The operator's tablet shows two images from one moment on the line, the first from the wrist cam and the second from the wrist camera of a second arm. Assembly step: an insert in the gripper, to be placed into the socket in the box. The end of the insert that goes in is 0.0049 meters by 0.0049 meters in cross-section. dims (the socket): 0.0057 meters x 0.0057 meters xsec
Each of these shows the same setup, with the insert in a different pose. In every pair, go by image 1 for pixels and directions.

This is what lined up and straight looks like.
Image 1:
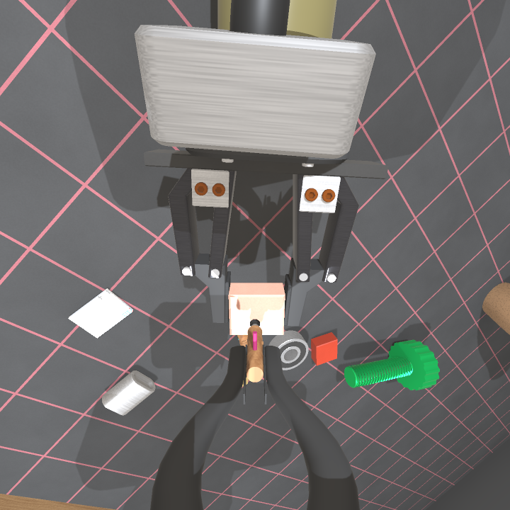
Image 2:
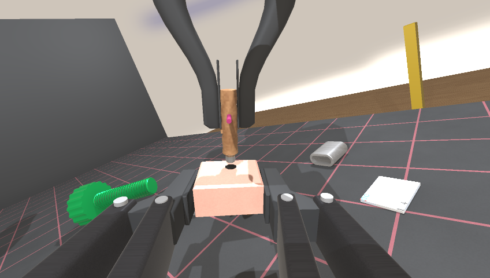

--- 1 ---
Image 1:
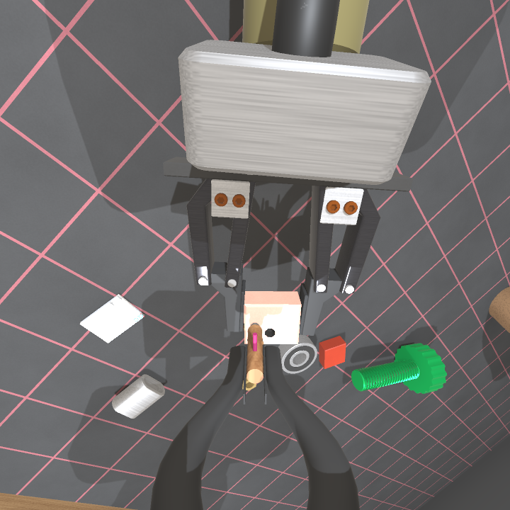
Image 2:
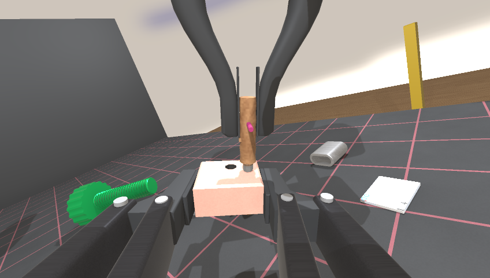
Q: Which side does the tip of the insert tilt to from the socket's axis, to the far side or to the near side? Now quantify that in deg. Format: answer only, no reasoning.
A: near side, 2 deg
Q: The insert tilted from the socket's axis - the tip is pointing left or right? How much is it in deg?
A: 0 deg
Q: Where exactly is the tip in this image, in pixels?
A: (255, 325)
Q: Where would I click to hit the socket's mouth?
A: (270, 332)
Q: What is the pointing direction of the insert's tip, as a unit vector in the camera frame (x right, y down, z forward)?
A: [0.00, -0.39, 0.92]

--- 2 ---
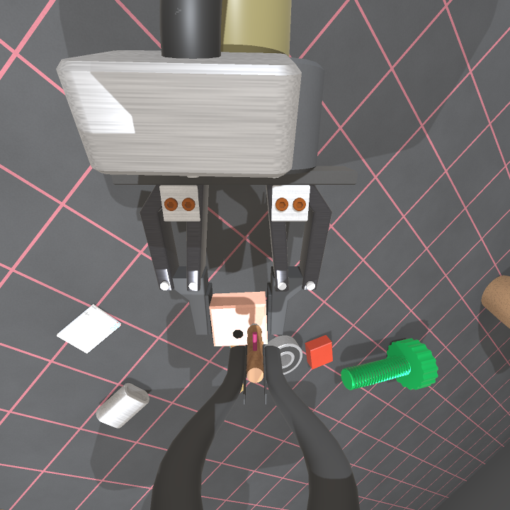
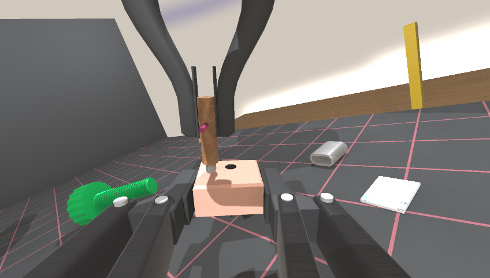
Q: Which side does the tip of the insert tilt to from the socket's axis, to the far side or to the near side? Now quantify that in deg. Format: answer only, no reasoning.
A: near side, 1 deg
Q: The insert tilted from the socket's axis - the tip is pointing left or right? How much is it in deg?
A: left, 1 deg
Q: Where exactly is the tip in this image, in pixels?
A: (254, 326)
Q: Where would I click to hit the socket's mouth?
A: (238, 334)
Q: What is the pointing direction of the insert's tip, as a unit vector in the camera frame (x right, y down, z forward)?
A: [-0.01, -0.37, 0.93]

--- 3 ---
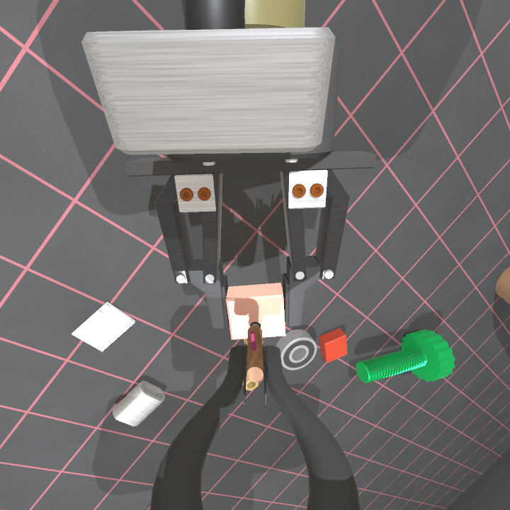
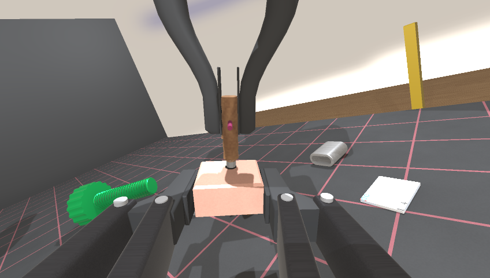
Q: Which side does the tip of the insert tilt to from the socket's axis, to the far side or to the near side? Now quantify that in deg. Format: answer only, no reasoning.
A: 0 deg
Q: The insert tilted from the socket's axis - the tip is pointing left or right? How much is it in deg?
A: 0 deg
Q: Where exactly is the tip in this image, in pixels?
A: (255, 326)
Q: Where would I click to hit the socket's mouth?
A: (255, 326)
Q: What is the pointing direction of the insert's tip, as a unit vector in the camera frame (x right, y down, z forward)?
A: [0.00, -0.34, 0.94]

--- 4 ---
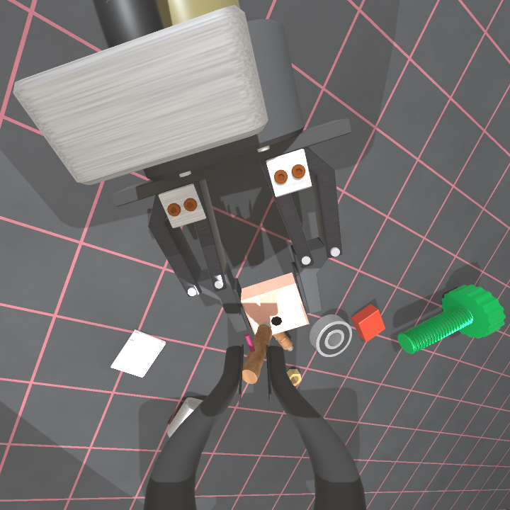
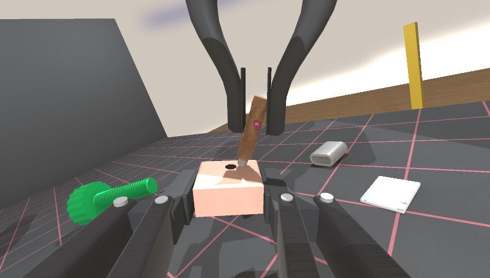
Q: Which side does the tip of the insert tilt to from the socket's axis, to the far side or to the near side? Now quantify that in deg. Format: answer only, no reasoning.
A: near side, 5 deg
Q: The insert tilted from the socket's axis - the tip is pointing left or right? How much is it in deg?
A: right, 16 deg
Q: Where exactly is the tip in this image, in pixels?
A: (267, 324)
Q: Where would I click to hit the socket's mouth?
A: (276, 321)
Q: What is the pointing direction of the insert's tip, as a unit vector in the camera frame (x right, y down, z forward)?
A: [0.26, -0.42, 0.87]
